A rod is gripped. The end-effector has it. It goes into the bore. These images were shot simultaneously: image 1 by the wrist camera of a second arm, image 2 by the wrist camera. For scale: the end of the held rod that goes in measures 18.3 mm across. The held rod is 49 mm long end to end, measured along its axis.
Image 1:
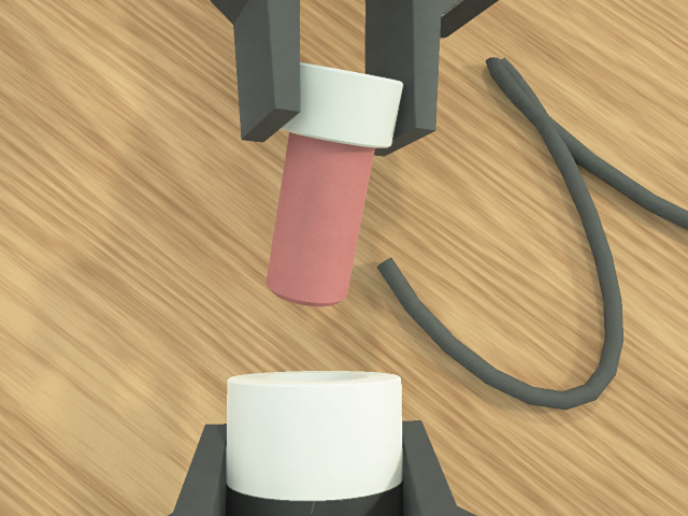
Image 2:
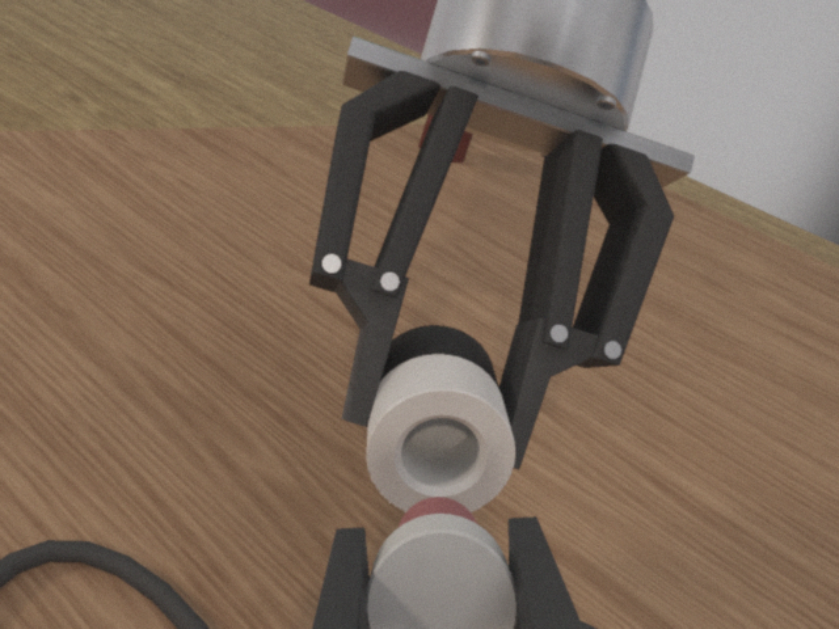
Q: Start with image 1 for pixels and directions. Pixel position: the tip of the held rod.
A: (305, 293)

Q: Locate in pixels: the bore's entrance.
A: (314, 376)

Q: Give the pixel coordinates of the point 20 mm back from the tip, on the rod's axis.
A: (320, 207)

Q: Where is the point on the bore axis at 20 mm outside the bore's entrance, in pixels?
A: (314, 279)

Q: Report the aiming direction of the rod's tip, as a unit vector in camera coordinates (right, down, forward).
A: [-0.18, 0.95, 0.26]

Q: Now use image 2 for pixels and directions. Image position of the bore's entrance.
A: (441, 456)

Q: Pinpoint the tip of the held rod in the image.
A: (438, 537)

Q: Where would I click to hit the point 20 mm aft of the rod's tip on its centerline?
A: (439, 561)

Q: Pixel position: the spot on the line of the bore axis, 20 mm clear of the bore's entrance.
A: (446, 505)

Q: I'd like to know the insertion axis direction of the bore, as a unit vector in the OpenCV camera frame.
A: [-0.03, -0.35, 0.94]

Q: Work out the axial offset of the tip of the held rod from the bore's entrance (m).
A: 0.018 m

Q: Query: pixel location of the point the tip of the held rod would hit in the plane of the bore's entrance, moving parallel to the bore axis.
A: (434, 492)

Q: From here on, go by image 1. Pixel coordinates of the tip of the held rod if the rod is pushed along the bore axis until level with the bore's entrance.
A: (305, 373)

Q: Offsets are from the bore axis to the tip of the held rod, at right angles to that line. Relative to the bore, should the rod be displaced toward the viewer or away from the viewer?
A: Toward the viewer

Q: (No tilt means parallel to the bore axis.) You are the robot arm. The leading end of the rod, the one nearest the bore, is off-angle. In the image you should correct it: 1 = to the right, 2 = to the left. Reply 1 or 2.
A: 1

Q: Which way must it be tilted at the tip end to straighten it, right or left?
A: right

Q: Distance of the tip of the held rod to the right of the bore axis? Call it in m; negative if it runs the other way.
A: -0.002

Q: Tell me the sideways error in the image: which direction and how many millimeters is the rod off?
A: Left, 2 mm

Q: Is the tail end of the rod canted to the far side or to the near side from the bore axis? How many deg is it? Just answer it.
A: Near side, 22 degrees
